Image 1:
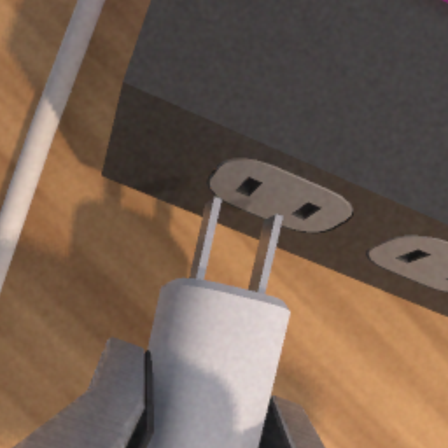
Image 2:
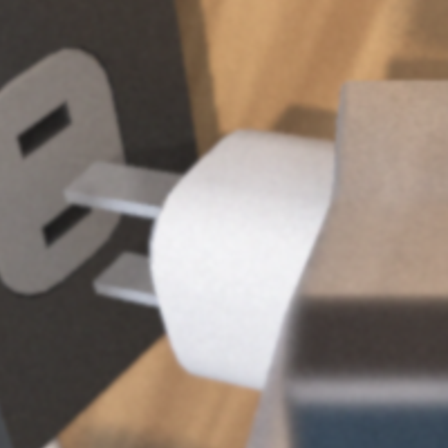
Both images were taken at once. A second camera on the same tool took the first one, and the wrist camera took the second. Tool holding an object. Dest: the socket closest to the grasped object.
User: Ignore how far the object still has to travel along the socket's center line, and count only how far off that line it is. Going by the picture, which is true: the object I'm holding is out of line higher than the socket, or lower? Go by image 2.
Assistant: lower
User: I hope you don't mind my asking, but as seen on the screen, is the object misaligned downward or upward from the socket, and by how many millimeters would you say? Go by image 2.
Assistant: Downward, 3.8 mm
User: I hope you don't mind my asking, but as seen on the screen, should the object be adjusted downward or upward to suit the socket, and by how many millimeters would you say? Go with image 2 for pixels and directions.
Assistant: Upward, 3.8 mm
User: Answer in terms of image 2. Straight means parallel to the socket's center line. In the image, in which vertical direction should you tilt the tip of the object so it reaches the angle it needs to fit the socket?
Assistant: Up
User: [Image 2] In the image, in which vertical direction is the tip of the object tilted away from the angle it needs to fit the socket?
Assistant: Down
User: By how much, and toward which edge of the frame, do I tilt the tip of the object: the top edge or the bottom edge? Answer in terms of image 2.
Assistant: 10° toward the top edge
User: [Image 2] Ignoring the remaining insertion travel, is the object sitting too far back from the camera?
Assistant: Yes.
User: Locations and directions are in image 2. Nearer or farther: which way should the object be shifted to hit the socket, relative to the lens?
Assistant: Nearer
